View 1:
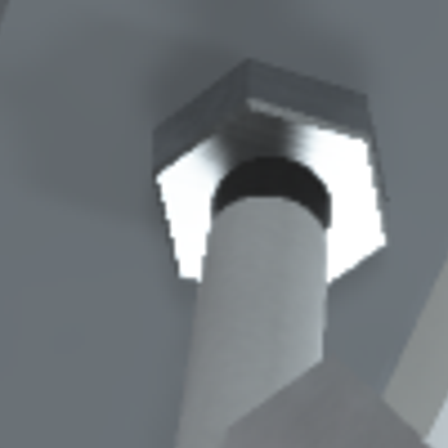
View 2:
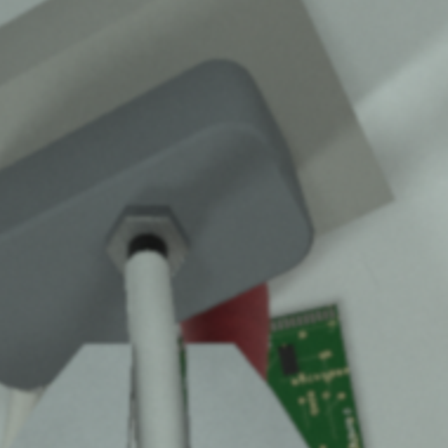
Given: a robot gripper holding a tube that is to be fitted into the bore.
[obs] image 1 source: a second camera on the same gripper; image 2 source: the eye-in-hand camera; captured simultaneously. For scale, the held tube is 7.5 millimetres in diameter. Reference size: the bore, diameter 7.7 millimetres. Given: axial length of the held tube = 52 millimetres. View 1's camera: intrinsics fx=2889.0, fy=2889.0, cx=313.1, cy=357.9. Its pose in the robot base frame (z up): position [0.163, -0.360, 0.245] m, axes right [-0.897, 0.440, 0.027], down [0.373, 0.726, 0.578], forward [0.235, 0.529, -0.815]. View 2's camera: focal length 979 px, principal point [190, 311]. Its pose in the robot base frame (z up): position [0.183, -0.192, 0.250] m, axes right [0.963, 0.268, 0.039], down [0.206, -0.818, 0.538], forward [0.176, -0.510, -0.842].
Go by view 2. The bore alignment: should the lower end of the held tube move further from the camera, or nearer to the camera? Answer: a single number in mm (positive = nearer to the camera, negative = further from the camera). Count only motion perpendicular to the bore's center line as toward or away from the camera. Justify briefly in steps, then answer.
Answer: View 2: tip at [146, 269], bore at [147, 251]
View 1: tip at [266, 249], bore at [271, 209]
Let g be the gap along the axis, d the offset away from view 2's camera, and s the offset to the right in view 2
s ≈ 0.0 mm
In view 2 it looks 3.1 mm out along the axis: 0.49 g + 0.87 d = 3.1
In view 1 it looks 2.4 mm out along the axis: 0.54 g - 0.65 d + 0.54 s = 2.4
Solving: g = 5.2 mm, d = 0.6 mm
Answer: 0.6
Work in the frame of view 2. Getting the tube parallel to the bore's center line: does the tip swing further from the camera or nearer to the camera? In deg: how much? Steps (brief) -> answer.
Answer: If it were straight, the tube would be seen about 30° from end-on
It's seen about 33° from end-on
Its rear end leans 33 - 30 = 3° further from the camera, so its tip points nearer to the camera
Answer: Further, 3°
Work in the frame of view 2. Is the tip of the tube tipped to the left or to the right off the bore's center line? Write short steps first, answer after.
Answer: Tip at [146, 269]
30 mm back along its center line: [156, 378]
If it were straight, that would be at [147, 370]
The difference has a component of 9.4 px to the right
At about 6.68 px/mm, that's 9.4 / 6.68 = 1.4 mm
Its rear end leans asin(1.4 / 30) = 3° that way, so its tip points to the left
Answer: Left
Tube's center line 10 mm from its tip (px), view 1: [256, 344]
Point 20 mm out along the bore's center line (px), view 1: [277, 402]
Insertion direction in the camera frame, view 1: [-0.03, -0.58, 0.82]
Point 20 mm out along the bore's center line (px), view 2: [147, 312]
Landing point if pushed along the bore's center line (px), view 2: [146, 255]
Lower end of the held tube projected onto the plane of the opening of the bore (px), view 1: [265, 202]
